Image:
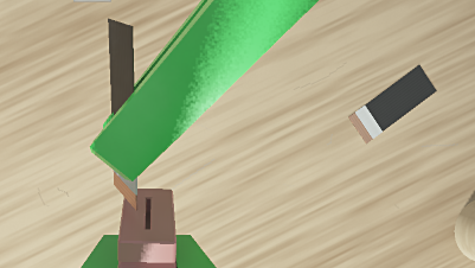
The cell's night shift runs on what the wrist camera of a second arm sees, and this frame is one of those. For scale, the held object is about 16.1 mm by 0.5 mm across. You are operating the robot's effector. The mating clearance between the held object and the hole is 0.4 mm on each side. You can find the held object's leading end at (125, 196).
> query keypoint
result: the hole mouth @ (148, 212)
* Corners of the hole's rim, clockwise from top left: (146, 197), (150, 197), (150, 229), (144, 228)
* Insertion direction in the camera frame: [0.00, 0.96, 0.27]

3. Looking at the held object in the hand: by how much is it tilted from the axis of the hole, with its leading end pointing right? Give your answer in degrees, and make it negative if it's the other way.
1.5

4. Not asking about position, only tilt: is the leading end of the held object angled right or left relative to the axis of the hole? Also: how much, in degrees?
Right, 1.5 deg

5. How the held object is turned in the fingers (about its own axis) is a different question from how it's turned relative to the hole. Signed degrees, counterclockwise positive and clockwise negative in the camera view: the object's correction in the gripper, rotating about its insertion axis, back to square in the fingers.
-29.0°

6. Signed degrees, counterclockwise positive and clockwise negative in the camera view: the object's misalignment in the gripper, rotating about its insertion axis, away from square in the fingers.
29.0°
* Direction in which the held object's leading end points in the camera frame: [0.02, 0.96, 0.28]

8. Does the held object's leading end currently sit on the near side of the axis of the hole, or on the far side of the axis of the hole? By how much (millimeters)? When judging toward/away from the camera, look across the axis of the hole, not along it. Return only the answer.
Far side, 5 mm

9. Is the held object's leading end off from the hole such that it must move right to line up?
Yes

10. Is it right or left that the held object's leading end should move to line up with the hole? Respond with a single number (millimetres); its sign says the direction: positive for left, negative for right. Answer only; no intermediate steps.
-6
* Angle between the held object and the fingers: 40.1 deg
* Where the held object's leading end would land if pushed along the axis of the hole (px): (125, 202)
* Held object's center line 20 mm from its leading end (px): (122, 121)

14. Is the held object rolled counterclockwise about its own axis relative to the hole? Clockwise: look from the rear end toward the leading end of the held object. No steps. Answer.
Yes
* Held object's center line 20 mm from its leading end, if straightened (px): (125, 121)
